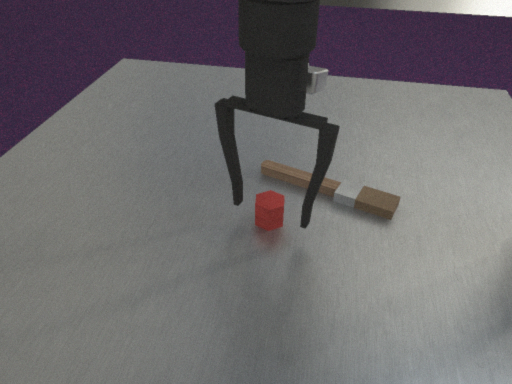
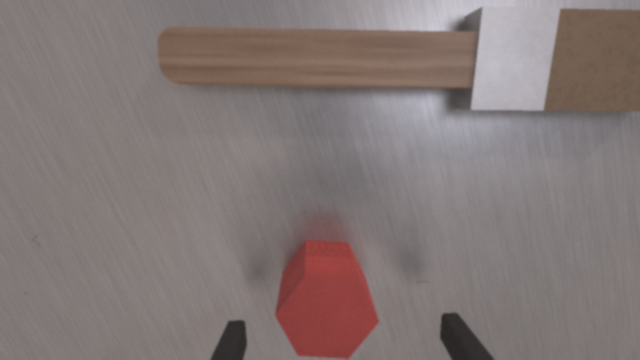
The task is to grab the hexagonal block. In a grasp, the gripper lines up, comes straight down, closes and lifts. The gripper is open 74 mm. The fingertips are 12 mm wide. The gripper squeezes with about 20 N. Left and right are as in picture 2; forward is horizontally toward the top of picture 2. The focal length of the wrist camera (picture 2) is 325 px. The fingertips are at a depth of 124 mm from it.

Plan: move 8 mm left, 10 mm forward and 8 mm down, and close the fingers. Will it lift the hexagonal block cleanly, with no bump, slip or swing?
Yes

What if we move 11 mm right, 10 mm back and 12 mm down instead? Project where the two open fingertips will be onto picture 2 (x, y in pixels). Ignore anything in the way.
[279, 334] and [453, 328]

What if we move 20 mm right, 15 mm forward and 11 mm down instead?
[298, 280] and [480, 274]
